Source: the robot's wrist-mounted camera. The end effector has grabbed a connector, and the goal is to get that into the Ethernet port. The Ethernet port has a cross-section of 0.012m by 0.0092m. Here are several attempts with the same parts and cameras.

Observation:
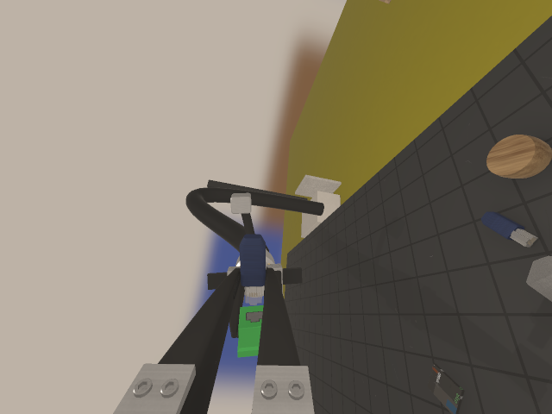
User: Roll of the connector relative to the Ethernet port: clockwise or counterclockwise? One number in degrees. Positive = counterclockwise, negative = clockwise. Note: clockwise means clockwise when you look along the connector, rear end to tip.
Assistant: -4
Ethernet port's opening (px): [254, 315]
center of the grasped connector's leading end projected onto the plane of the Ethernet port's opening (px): [254, 311]

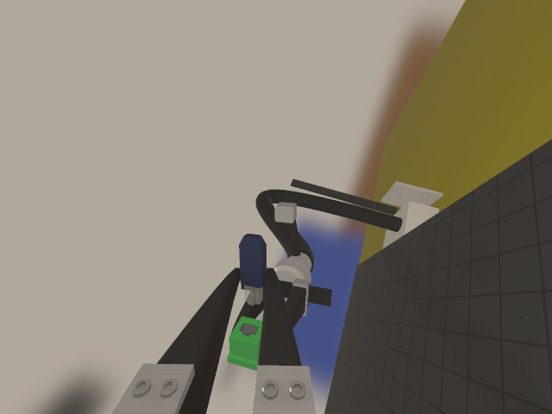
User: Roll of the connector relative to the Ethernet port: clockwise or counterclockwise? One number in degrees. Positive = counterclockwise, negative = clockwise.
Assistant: -2
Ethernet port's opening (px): [249, 328]
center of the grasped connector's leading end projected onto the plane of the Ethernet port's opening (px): [254, 328]

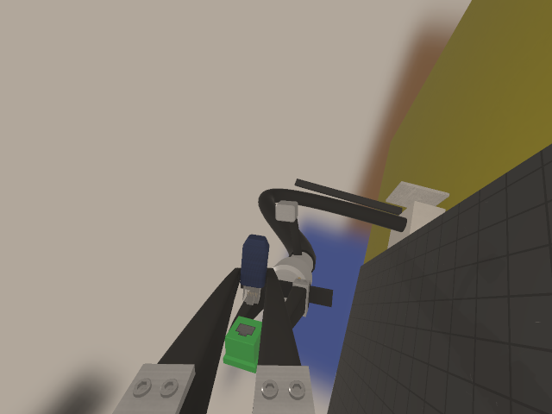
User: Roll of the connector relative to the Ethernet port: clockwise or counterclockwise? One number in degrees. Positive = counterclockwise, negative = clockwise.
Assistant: 11
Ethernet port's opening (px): [245, 329]
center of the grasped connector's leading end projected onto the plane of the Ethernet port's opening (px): [251, 323]
